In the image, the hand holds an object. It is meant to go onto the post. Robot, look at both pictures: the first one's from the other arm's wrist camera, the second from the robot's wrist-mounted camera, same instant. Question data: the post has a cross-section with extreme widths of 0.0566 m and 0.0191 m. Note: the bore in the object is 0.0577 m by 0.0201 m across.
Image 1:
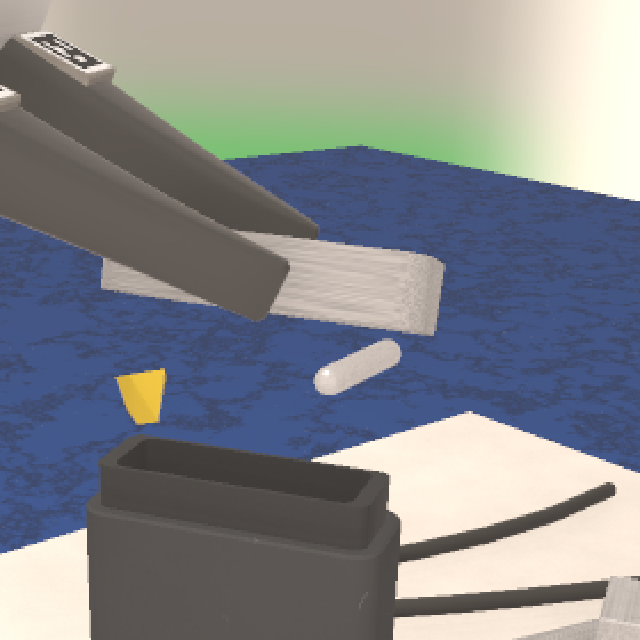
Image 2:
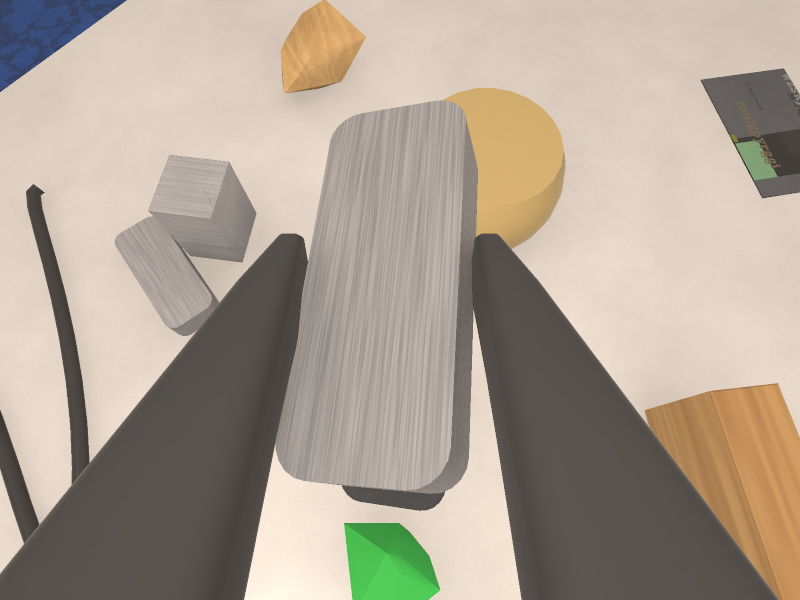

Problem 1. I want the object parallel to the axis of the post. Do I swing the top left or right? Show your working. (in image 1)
Bottom at [268, 312]
10 mm back along its center line: [275, 258]
If it were straight, that would be at [269, 259]
The difference has a component of 6.0 px right
At about 5.35 px/mm, that's 6.0 / 5.35 = 1.1 mm
Its top leans asin(1.1 / 10) = 6° that way, so its bottom points left
Answer: Left
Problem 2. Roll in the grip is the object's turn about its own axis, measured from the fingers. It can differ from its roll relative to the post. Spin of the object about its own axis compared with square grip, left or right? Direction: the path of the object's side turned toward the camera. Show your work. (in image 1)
Across its bottom, its midline runs from [115, 291] to [428, 334]
Square in the fingers, that would run from [110, 290] to [430, 335]
So it's rolled about 5° left
Answer: Left
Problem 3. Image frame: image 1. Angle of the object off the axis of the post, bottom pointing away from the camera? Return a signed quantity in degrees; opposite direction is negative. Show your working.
If it were straight, the object would be seen about 75° from end-on
It's seen about 91° from end-on
Its top leans 91 - 75 = 16° away from the camera, so its bottom points towards the camera
Answer: -16
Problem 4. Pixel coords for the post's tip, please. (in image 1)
[243, 468]
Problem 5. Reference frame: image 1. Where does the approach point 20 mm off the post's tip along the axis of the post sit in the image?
[245, 372]
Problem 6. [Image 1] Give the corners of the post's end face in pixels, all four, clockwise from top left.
[93, 464], [134, 433], [392, 473], [366, 509]
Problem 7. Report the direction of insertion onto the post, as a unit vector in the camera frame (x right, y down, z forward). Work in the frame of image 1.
[-0.04, 0.90, 0.43]
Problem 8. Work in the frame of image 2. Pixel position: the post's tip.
[407, 364]
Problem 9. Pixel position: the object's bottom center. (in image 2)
[404, 299]
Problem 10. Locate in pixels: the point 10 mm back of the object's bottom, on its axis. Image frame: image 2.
[386, 274]
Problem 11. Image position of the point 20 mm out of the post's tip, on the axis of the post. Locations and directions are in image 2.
[409, 340]
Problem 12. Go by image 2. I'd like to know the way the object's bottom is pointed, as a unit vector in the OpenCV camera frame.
[0.30, 0.39, 0.87]
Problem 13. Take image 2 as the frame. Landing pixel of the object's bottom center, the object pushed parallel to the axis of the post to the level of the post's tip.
[403, 347]
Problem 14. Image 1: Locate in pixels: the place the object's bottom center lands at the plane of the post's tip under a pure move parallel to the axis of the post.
[264, 469]
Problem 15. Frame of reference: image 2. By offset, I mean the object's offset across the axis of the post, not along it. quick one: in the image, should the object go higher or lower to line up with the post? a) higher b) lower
b
